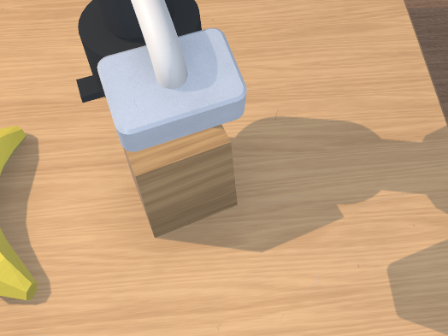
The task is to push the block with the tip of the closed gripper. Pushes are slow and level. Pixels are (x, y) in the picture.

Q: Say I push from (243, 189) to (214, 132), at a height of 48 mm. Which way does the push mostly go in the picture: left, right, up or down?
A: up

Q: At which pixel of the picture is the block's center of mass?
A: (177, 161)

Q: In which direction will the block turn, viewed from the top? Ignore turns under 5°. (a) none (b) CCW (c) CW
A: b
